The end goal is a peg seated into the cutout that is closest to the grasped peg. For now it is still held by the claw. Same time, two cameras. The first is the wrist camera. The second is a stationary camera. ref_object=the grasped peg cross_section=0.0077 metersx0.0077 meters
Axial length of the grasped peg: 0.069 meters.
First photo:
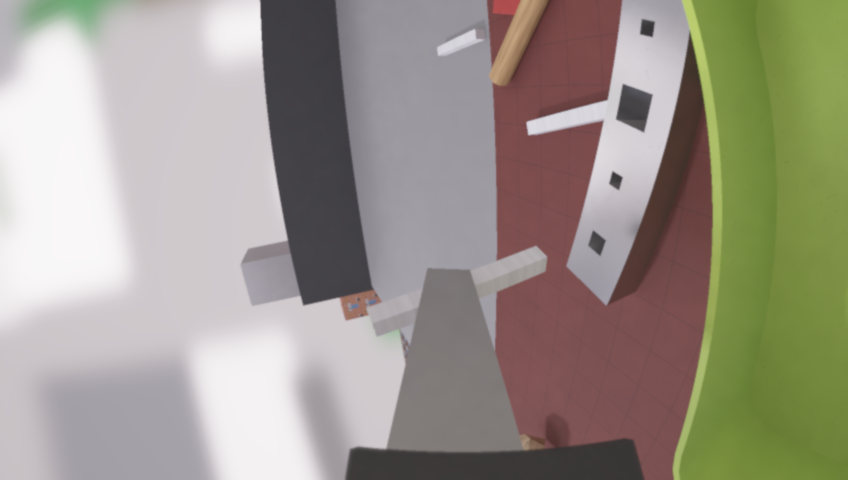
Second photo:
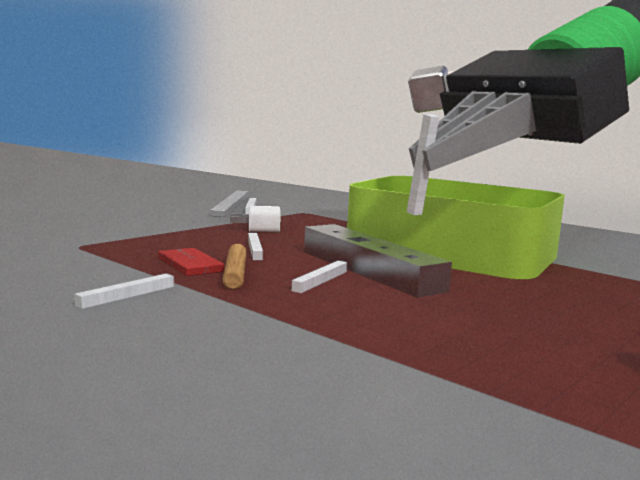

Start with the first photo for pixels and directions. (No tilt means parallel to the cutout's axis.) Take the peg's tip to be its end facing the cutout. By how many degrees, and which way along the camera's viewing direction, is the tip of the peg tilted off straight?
6° toward the camera
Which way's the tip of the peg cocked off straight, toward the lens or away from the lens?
Toward
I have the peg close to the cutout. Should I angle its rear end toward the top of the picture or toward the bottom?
Top
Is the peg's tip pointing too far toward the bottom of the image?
No
